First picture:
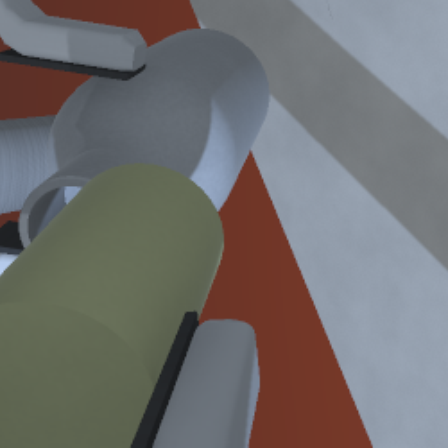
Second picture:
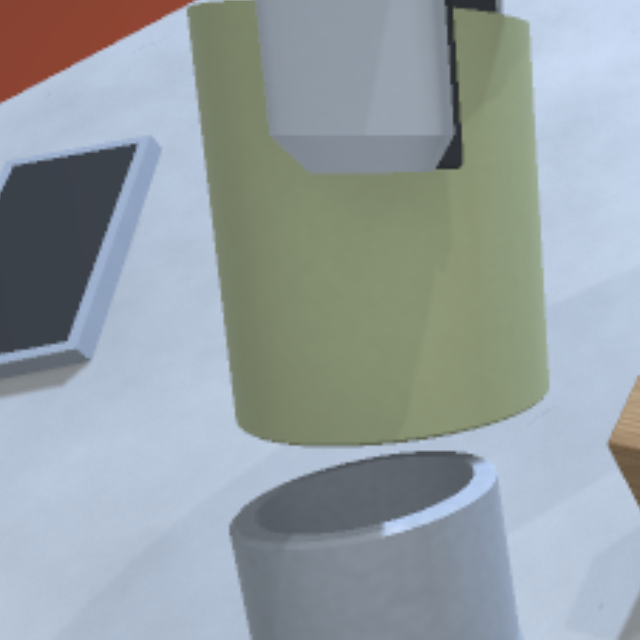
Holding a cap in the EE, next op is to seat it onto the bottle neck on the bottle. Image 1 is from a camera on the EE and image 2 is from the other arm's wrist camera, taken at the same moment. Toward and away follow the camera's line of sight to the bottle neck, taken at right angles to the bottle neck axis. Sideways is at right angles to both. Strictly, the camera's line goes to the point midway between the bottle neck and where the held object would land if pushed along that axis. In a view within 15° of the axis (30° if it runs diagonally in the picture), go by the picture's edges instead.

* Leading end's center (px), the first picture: (146, 235)
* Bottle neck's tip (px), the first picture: (72, 229)
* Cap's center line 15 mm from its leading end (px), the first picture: (97, 313)
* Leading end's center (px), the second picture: (402, 401)
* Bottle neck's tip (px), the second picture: (369, 491)
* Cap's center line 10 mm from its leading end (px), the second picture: (390, 265)
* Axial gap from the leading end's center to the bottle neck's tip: 0.0027 m
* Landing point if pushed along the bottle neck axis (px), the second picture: (408, 436)
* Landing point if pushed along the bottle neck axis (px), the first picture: (152, 225)

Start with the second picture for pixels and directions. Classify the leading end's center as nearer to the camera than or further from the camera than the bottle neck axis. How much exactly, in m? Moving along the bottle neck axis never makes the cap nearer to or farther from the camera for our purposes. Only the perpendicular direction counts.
0.0106 m further

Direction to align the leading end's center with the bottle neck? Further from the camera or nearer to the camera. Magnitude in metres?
0.0106 m nearer

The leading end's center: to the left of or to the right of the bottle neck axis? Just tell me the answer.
Right
